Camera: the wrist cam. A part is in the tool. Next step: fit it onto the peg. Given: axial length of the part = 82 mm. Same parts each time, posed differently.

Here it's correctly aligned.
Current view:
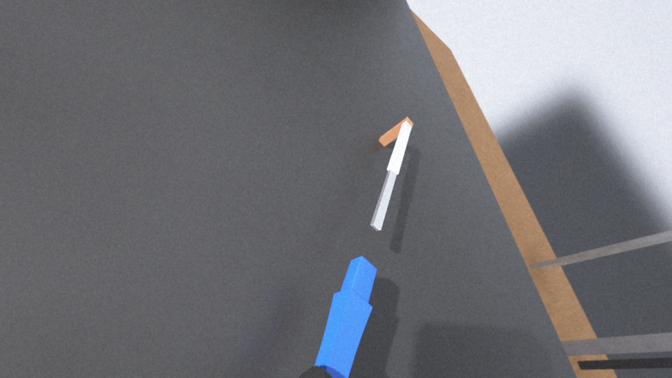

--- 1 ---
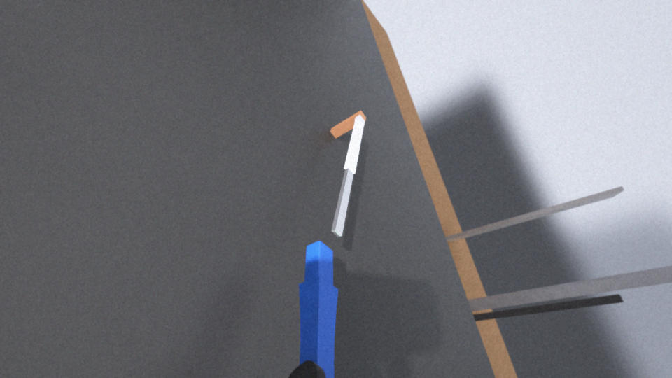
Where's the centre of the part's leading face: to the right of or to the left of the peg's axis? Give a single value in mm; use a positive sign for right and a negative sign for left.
-6.5
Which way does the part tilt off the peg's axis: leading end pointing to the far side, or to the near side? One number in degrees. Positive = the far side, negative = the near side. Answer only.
-1
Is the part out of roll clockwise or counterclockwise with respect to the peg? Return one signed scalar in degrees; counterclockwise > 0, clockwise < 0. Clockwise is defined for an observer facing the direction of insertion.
-3
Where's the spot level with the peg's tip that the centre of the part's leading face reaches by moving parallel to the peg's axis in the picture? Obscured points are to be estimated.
(326, 223)

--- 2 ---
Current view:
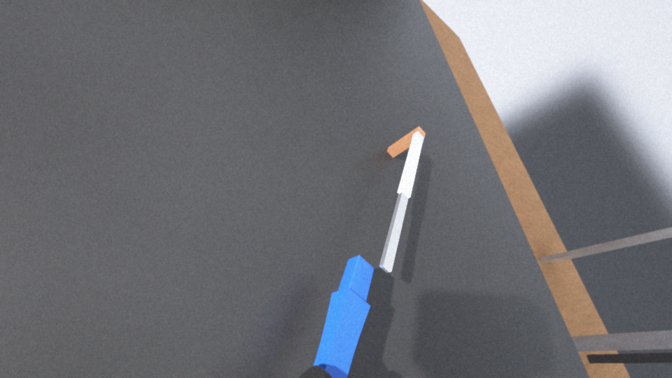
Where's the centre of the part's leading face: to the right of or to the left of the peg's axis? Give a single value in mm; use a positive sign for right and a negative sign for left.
-11.5
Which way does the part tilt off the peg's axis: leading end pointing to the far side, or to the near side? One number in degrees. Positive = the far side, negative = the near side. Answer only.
2
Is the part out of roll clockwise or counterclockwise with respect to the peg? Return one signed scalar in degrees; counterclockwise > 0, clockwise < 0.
0
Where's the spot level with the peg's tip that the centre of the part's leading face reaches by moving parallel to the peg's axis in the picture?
(361, 263)

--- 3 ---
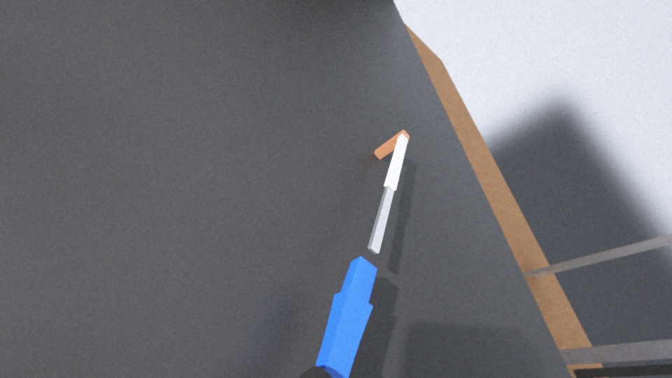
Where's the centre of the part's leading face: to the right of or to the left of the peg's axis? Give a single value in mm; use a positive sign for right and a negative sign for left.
-2.3
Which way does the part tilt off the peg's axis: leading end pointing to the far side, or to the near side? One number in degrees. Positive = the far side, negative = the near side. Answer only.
-2
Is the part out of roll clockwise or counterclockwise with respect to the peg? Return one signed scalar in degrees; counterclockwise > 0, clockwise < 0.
6
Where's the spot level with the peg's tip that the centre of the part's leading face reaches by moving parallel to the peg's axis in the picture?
(368, 250)

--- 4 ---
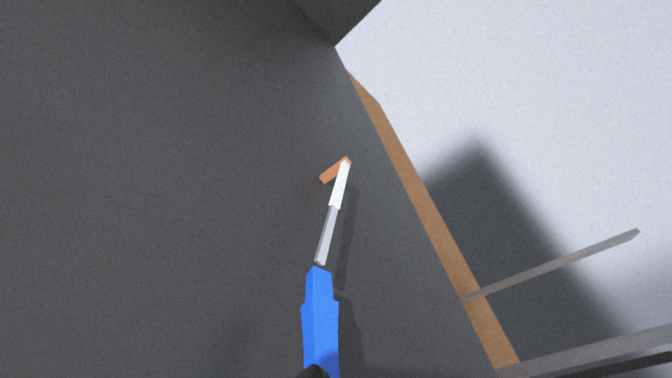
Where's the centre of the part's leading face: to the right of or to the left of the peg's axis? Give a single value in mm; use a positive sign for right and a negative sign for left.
1.2
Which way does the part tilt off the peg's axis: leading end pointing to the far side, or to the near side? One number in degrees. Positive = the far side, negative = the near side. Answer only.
6
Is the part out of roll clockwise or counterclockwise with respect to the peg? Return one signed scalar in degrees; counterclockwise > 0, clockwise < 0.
18
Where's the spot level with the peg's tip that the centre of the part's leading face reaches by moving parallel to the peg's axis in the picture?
(321, 264)

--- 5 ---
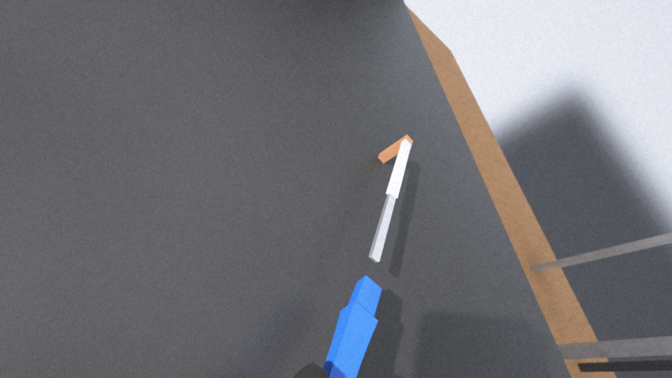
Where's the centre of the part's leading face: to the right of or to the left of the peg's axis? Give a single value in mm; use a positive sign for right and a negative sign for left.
1.3
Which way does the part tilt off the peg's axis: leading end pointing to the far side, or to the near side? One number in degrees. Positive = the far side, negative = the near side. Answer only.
13
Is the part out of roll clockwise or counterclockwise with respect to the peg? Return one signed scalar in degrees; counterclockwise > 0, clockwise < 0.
11
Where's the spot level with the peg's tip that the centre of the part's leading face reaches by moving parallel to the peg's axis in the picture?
(375, 264)

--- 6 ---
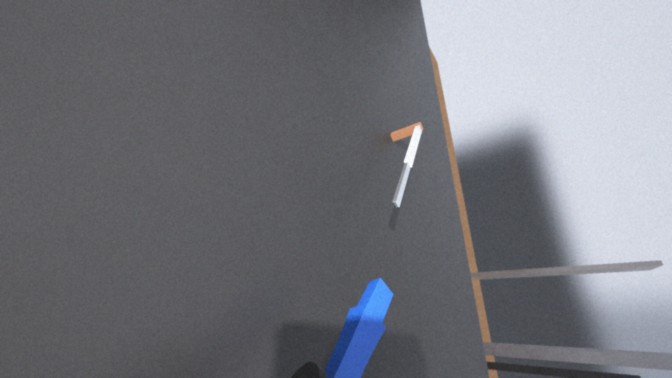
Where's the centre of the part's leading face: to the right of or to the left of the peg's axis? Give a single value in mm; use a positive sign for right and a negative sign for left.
4.8
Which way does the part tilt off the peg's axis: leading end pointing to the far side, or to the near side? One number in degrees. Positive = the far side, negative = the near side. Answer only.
9
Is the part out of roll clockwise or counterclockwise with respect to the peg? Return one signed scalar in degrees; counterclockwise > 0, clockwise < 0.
16
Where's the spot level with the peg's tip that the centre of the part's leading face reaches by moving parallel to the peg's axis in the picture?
(403, 202)

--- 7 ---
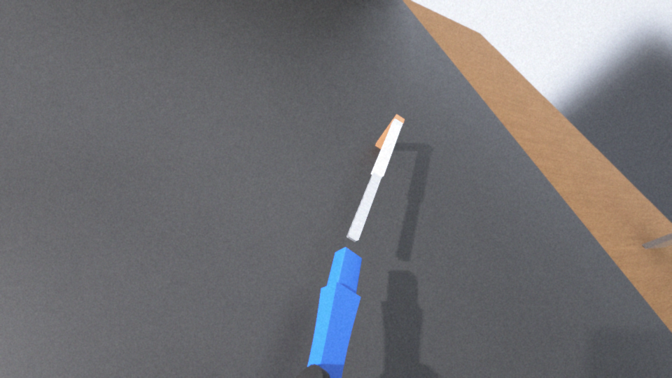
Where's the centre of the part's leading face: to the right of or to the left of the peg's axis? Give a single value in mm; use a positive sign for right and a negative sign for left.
1.2
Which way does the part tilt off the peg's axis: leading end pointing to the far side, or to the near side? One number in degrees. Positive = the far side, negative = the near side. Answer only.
0
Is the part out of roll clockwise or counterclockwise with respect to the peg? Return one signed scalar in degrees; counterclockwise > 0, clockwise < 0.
-16
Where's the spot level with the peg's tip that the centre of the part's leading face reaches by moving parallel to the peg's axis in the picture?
(354, 239)
